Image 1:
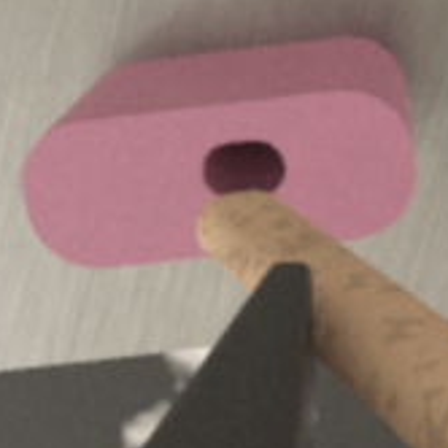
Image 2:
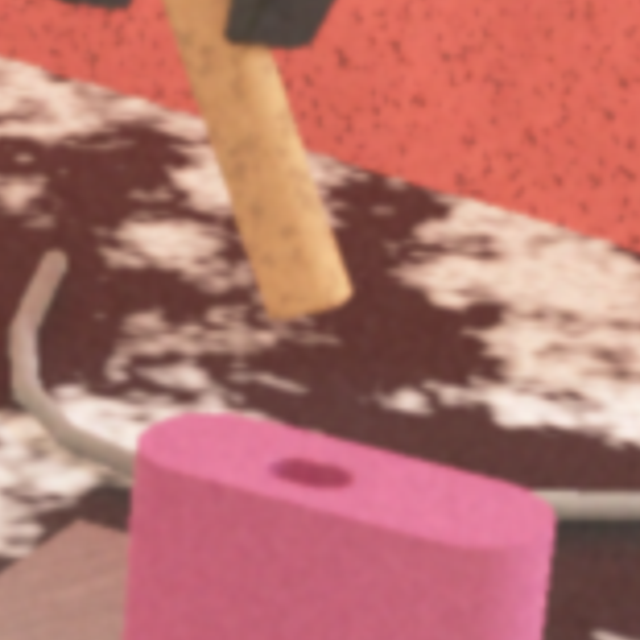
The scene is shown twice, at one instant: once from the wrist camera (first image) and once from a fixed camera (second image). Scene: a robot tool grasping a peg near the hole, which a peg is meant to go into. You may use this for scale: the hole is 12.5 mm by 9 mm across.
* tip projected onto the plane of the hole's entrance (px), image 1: [256, 168]
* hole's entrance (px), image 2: [309, 472]
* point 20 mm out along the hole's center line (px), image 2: [322, 336]
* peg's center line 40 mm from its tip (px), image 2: [216, 27]
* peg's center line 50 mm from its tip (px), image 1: [418, 370]
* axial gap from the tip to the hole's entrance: 2.4 cm

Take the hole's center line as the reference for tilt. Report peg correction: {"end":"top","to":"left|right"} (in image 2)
{"end":"top","to":"right"}

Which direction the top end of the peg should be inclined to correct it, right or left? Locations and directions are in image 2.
It should be inclined to the right.
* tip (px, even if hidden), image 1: [239, 222]
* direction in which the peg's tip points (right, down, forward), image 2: [0.32, 0.94, 0.10]
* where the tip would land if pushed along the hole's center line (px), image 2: [296, 469]
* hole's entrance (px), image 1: [244, 170]

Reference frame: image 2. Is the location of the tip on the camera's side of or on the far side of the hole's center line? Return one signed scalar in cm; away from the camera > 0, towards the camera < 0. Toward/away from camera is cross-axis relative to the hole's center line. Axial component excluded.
0.1
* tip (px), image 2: [311, 309]

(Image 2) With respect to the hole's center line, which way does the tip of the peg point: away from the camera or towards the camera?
towards

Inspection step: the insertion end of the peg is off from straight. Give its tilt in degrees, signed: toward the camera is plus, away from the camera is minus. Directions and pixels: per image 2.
11.8°
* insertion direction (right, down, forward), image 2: [-0.05, 0.94, 0.34]

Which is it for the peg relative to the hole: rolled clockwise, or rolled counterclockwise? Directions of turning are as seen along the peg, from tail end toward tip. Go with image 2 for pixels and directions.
clockwise

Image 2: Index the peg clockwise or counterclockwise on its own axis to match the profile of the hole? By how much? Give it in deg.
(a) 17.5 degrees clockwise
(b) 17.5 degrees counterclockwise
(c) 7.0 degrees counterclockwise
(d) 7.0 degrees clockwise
c
